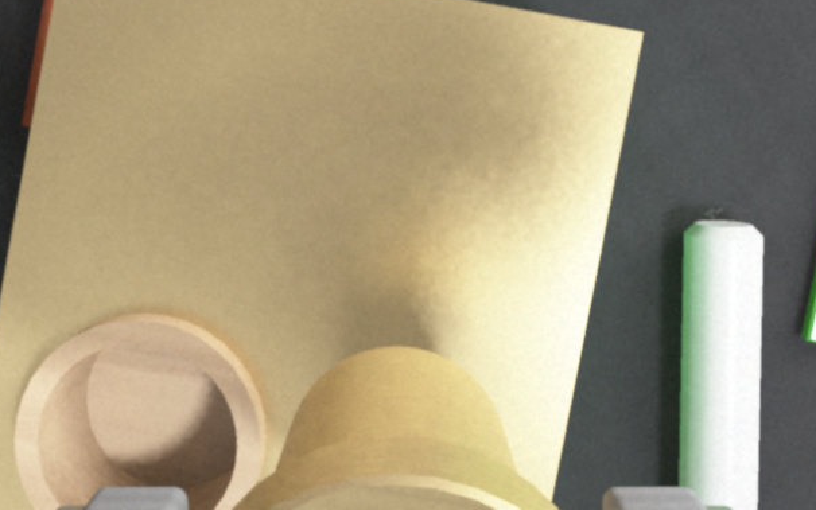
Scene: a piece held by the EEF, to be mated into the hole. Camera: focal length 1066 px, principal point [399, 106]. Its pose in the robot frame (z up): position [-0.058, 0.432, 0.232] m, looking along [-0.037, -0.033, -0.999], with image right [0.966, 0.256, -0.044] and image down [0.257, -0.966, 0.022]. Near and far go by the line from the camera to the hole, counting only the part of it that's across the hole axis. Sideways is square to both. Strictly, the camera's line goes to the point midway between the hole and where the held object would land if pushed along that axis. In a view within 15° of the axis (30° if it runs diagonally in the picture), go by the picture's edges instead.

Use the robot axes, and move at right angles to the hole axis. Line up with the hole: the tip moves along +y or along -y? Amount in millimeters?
-y, 12 mm
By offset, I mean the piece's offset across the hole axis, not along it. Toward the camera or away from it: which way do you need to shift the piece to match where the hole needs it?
Away
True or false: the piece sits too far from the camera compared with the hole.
False
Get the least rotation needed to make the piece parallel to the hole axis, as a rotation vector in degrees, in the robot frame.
[2, -2, 0]
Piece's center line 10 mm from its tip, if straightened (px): [391, 492]
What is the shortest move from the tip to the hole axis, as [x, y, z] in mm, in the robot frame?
[-30.6, -12.4, 0.0]
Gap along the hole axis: 15 mm
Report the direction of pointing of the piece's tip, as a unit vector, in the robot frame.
[-0.04, -0.03, -1.00]
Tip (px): [396, 456]
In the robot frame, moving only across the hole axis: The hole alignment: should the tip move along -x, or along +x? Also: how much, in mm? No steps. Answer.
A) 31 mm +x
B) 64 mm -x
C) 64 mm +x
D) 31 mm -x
D
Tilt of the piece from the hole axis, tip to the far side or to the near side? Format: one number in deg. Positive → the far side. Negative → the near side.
2
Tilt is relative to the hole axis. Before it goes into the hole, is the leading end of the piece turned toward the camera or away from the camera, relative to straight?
away
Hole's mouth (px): [137, 444]
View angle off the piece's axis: 18 deg
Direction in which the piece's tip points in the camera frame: [0.00, 0.00, 1.00]
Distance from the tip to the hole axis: 33 mm
